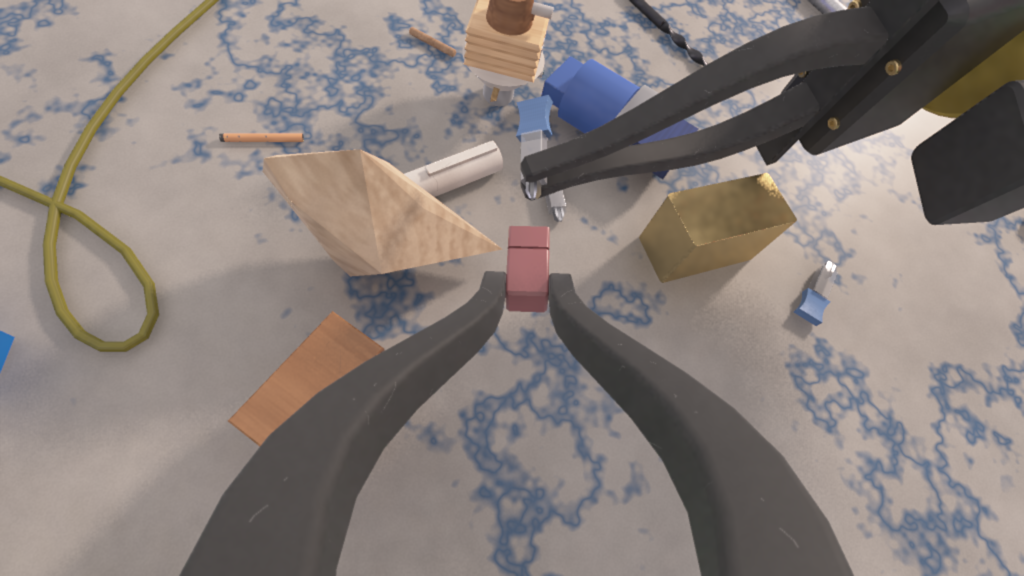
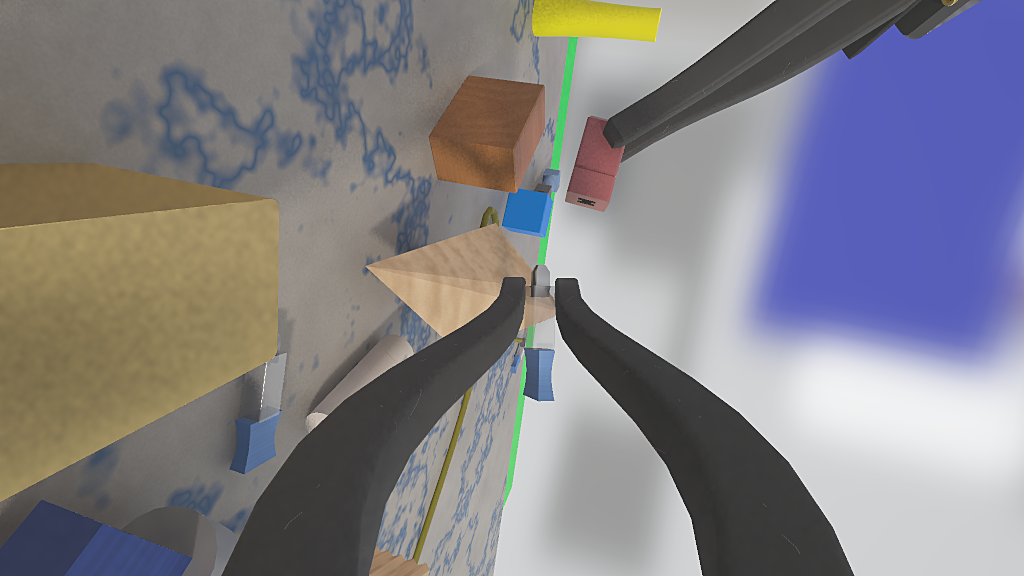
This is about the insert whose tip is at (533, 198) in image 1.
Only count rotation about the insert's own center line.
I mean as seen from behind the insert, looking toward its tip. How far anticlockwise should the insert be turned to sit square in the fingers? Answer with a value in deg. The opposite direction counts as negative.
22
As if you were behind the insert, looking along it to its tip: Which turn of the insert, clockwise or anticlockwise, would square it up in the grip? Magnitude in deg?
22 deg anticlockwise
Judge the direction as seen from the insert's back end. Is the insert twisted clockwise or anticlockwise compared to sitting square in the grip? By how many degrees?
22 deg clockwise
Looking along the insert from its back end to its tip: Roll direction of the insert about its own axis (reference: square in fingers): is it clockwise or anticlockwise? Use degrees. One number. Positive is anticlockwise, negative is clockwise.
-22
